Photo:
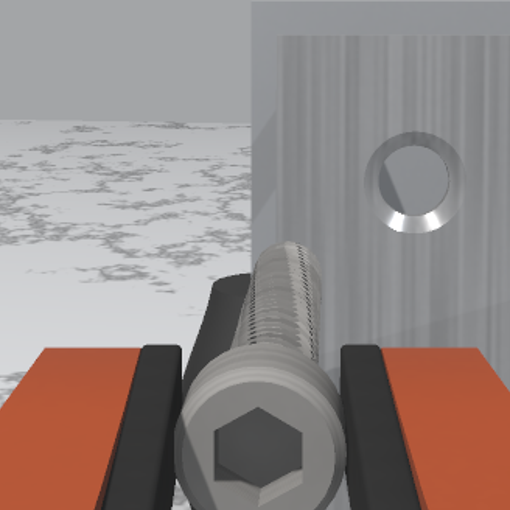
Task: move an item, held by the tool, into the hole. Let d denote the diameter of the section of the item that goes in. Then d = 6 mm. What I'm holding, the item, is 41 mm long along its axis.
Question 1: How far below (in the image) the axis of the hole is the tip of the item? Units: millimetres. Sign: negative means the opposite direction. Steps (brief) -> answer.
Leading end at (287, 273), hole at (415, 182)
Gap along the axis ≈ 7.3 mm
Pushed straight in, it lands at (286, 255)
Its miss has a component of 72.9 px toward the bottom of the picture
Scale that way ≈ 10.69 px/mm
Offset = 72.9 / 10.69 = 6.8 mm
=> 6.8
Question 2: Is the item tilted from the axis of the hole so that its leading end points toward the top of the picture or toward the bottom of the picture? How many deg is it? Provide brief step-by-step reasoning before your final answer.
Leading end at (287, 273)
30 mm back along its center line: (269, 386)
If it were straight, that would be at (291, 387)
The difference has a component of 0.0 px toward the top of the picture
At about 15.87 px/mm, that's 0.0 / 15.87 = 0.0 mm
Its rear end leans asin(0.0 / 30) = 0° that way
=> 0 degrees
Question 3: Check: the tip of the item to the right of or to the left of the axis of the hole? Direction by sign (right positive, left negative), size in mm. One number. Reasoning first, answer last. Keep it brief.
Leading end at (287, 273), hole at (415, 182)
Gap along the axis ≈ 7.3 mm
Pushed straight in, it lands at (286, 255)
Its miss has a component of 127.9 px left
Scale that way ≈ 10.8 px/mm
Offset = 127.9 / 10.8 = 11.8 mm
=> -11.8
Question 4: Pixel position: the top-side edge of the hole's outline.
(415, 146)
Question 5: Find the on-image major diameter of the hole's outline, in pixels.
72
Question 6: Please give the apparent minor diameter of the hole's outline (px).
71
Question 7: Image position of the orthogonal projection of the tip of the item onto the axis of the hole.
(424, 196)
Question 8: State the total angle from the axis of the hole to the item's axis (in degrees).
3
